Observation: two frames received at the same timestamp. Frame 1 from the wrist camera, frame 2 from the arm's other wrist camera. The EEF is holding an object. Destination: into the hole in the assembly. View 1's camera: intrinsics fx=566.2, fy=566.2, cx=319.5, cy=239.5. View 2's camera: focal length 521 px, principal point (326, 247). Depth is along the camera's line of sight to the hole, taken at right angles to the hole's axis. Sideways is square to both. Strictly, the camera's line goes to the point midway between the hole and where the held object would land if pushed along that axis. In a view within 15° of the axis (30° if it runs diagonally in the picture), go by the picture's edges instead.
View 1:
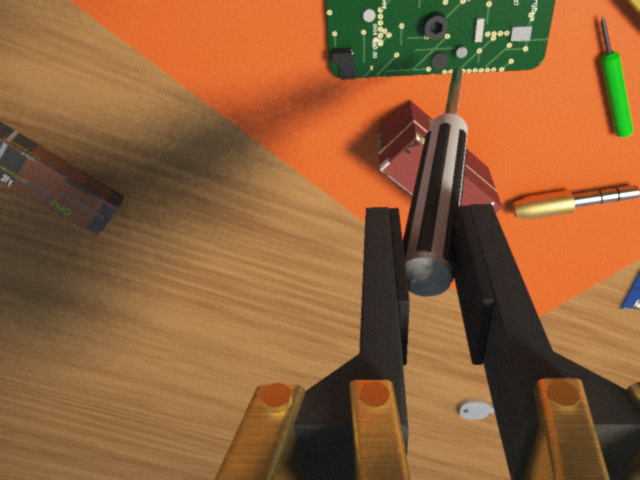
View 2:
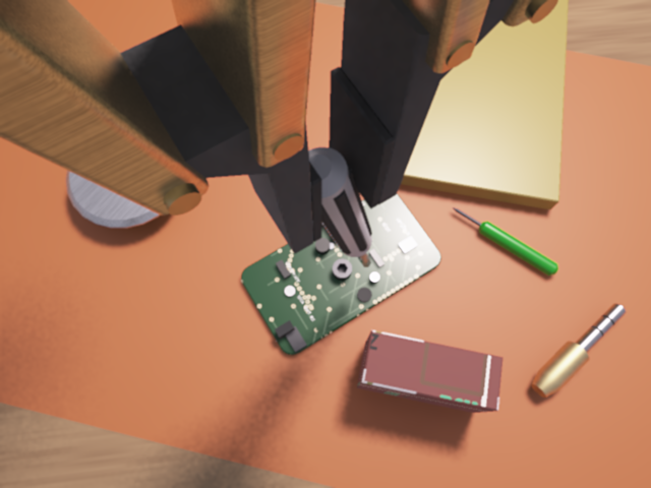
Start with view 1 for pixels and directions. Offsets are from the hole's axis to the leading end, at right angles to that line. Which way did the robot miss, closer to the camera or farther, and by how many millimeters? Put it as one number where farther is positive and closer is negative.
+10.0 mm
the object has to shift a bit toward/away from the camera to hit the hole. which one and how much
toward, 10.0 mm
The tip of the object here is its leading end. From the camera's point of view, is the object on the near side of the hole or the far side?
The far side.
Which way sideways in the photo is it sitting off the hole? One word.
right
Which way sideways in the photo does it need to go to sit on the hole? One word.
left
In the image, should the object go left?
Yes
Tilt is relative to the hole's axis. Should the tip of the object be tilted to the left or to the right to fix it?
The tip should be tilted to the left.
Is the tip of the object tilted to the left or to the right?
The tip is tilted to the right.
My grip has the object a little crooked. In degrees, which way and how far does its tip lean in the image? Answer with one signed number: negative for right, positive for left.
-11°
